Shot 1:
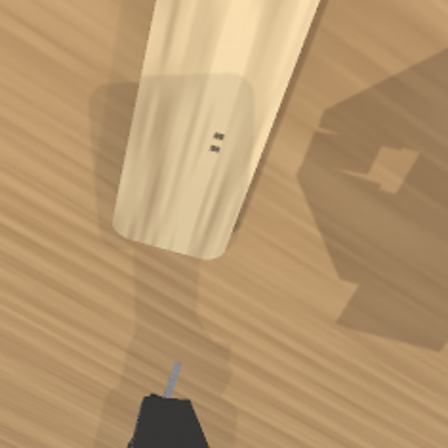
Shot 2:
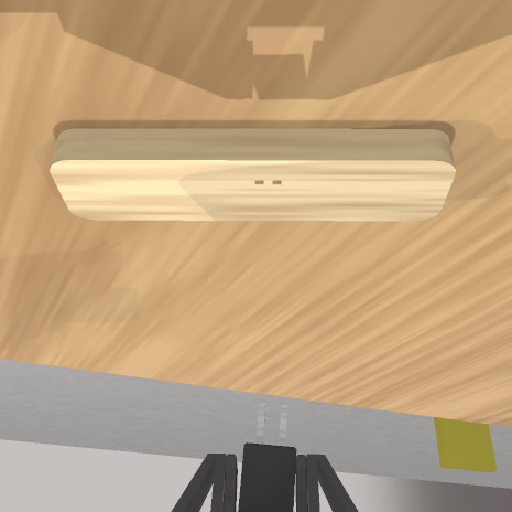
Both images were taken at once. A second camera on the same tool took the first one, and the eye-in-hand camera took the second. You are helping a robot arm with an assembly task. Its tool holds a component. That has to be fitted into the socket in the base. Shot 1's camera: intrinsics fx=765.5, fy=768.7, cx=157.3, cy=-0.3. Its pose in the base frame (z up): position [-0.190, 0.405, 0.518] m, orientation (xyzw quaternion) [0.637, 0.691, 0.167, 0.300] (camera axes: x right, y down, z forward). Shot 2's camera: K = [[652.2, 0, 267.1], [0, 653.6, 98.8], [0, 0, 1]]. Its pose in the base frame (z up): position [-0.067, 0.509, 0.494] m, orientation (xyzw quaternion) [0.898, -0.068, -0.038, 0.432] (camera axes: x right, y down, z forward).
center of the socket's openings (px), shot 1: [216, 143]
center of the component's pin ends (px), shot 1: [175, 370]
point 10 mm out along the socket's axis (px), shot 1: [208, 188]
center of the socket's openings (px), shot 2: [267, 182]
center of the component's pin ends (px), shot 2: [273, 401]
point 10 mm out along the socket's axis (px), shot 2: [267, 228]
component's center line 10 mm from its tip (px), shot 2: [268, 474]
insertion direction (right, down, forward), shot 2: [0.01, -0.78, 0.62]
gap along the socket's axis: 40.6 mm
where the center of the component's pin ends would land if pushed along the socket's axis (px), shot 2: [274, 182]
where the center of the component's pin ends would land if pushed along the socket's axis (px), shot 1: [217, 148]

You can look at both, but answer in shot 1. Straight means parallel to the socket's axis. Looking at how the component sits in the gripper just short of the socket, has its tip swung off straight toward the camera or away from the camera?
Its tip has swung 5° away from the camera.

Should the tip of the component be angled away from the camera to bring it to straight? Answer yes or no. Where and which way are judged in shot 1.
no

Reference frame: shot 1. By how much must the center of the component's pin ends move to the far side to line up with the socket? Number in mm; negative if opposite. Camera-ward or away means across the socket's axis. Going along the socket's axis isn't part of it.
-1.3

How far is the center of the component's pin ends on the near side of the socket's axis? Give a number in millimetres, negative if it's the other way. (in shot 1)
-1.3
